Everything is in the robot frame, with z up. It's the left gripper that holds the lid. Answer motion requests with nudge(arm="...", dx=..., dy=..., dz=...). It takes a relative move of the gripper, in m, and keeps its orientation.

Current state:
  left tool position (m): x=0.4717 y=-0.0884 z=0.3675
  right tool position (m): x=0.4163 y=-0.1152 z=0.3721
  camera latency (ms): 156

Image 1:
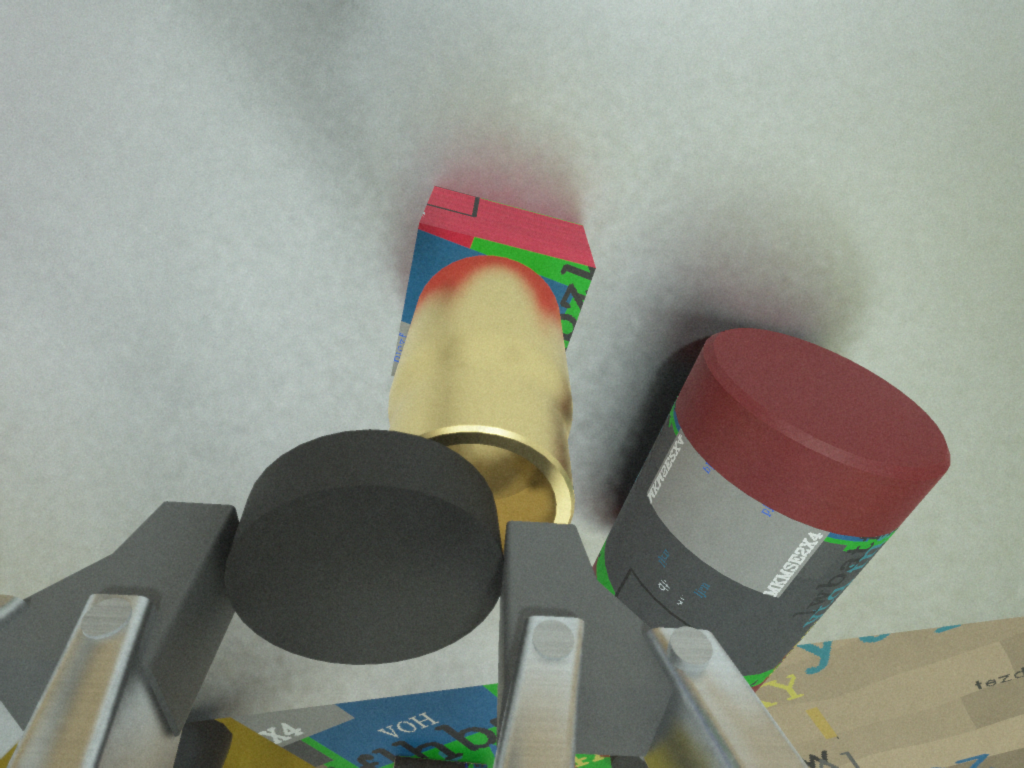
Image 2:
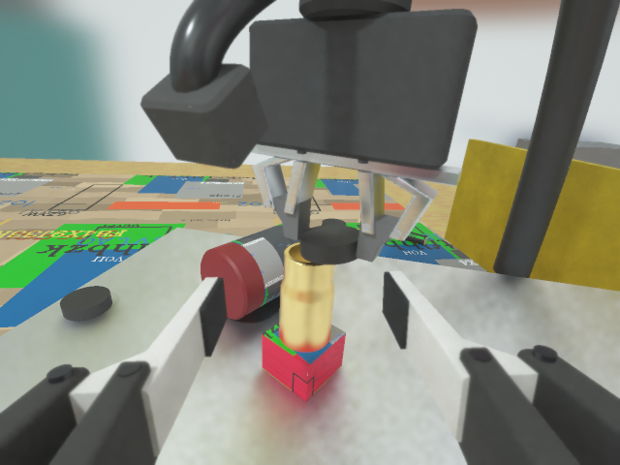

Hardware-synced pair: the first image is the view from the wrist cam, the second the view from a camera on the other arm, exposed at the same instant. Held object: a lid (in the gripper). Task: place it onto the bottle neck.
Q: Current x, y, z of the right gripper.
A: x=0.4163 y=-0.1152 z=0.3721
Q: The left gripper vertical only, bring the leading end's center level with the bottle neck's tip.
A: nudge(arm="left", dx=0.0000, dy=0.0000, dz=-0.0048)
